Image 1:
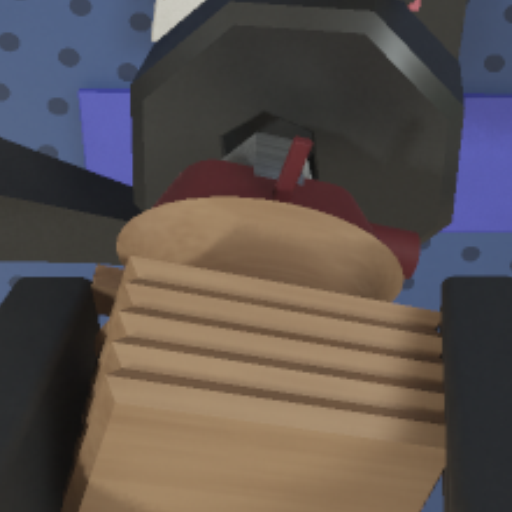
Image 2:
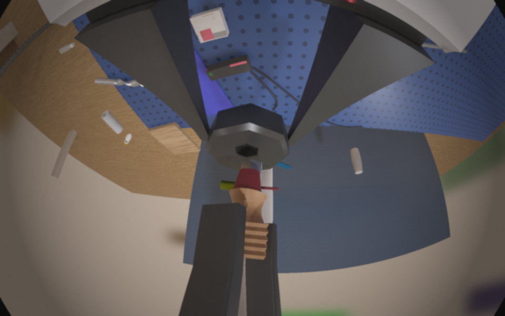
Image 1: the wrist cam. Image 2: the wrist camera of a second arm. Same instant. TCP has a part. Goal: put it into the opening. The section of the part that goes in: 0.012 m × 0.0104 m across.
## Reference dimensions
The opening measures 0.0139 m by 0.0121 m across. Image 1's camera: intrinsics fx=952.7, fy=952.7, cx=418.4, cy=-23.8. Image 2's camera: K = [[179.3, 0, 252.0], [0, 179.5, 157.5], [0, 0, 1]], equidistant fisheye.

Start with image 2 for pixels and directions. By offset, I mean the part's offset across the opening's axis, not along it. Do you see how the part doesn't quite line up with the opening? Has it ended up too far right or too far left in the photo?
It's ended up too far right.
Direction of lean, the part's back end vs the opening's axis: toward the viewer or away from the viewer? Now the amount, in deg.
Away, 8.7 degrees
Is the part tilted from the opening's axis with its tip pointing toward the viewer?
Yes
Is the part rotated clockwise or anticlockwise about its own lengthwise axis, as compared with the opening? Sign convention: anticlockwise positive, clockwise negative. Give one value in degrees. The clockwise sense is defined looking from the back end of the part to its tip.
6.7
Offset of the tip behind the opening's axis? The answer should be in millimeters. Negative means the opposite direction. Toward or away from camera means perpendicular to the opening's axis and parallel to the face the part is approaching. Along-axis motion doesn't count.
-0.6
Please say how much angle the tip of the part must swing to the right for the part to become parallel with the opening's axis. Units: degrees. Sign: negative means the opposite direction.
-3.5
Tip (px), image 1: (267, 166)
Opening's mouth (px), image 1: (269, 158)
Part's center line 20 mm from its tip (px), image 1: (264, 281)
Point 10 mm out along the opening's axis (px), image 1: (259, 200)
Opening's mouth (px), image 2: (246, 151)
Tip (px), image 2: (252, 162)
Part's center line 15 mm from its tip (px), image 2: (249, 190)
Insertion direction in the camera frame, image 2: [0.04, -0.86, 0.51]
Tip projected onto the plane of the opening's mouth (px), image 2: (252, 151)
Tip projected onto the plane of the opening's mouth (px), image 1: (275, 137)
